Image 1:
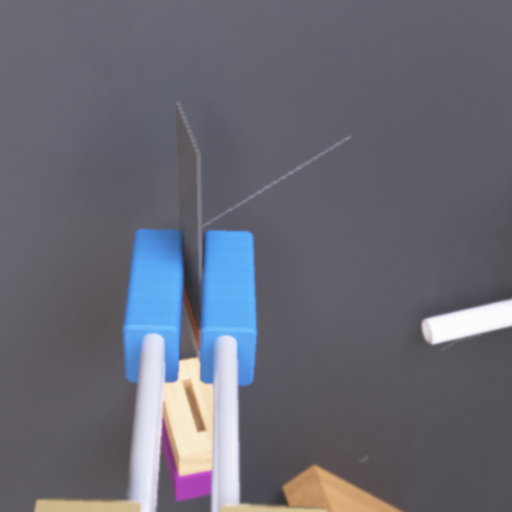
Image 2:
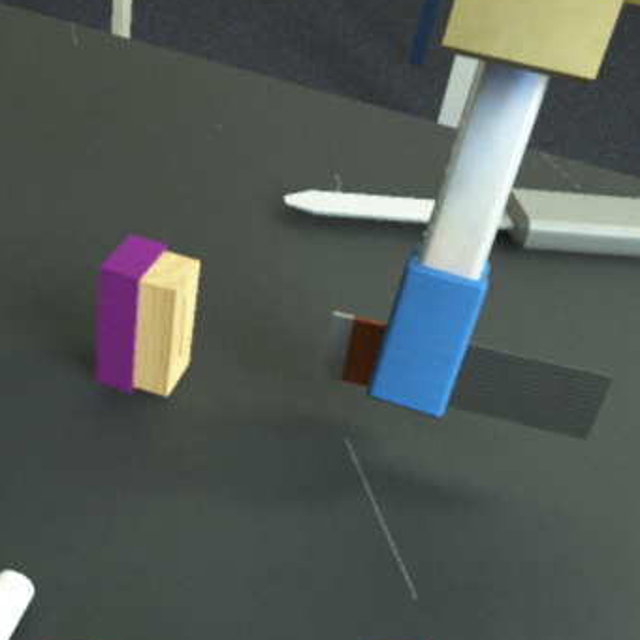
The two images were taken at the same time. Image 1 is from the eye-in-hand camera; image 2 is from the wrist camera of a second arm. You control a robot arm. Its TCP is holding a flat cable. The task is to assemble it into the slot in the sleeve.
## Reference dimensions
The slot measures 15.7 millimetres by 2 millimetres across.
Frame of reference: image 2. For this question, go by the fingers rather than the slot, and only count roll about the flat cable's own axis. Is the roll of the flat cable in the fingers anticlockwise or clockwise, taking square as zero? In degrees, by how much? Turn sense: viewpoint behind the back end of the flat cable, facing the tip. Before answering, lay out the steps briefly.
Across its tip, its midline runs from (322, 374) to (333, 312)
Square in the fingers, that would run from (320, 378) to (335, 308)
So it's rolled about 15° anticlockwise
=> 15° anticlockwise

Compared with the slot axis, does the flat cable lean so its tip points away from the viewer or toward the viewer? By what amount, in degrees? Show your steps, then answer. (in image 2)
If it were straight, the flat cable would be seen about 84° from end-on
It's seen about 85° from end-on
Its back end leans 85 - 84 = 1° away from the viewer, so its tip points toward the viewer
=> 1° toward

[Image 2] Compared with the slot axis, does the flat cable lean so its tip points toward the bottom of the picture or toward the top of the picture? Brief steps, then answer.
Tip at (327, 344)
50 mm back along its center line: (589, 406)
If it were straight, that would be at (586, 419)
The difference has a component of 13.7 px toward the top of the picture
At about 5.39 px/mm, that's 13.7 / 5.39 = 2.5 mm
Its back end leans asin(2.5 / 50) = 3° that way, so its tip points toward the bottom of the picture
=> down

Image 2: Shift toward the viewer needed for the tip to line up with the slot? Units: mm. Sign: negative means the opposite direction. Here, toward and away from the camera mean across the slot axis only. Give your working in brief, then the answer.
Image 2: tip at (327, 344), slot at (182, 330)
Image 1: tip at (193, 334), slot at (193, 403)
Let g be the gap along the axis, d the offset away from image 2's camera, and s the offset downward in image 2
s ≈ -5.5 mm
In image 2 it looks 28.2 mm out along the axis: 0.97 g + 0.25 d = 28.2
In image 1 it looks -0.2 mm across the axis (right is positive): -0.93 d + 0.36 s = -0.2
Solving: g = 29.6 mm, d = -1.9 mm
=> -1.9
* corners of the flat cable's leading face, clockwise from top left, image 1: (182, 308), (187, 307), (204, 362), (199, 363)
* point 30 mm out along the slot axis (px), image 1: (194, 312)
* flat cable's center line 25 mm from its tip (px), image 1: (190, 245)
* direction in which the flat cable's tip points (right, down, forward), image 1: [0.03, 0.72, 0.69]
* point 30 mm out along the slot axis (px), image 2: (322, 371)
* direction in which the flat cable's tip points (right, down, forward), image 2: [-0.95, -0.24, 0.20]
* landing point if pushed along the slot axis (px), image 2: (188, 303)
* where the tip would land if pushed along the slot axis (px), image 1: (191, 424)
